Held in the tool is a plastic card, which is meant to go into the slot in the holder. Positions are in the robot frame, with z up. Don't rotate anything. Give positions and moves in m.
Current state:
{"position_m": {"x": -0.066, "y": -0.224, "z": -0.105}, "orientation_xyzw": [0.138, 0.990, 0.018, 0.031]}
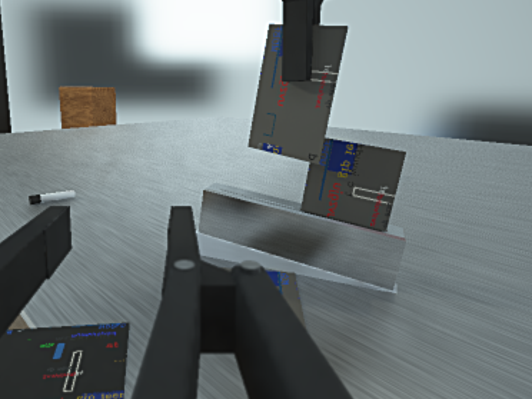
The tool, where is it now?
{"x": -0.066, "y": -0.224, "z": -0.105}

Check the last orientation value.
[0.138, 0.990, 0.018, 0.031]

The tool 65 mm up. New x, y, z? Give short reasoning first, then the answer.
Now at {"x": -0.066, "y": -0.224, "z": -0.105}
Move by {"x": 0.000, "y": 0.000, "z": 0.065}
x: -0.066 + 0.000 = -0.066
y: -0.224 + 0.000 = -0.224
z: -0.105 + 0.065 = -0.040
Final answer: {"x": -0.066, "y": -0.224, "z": -0.040}
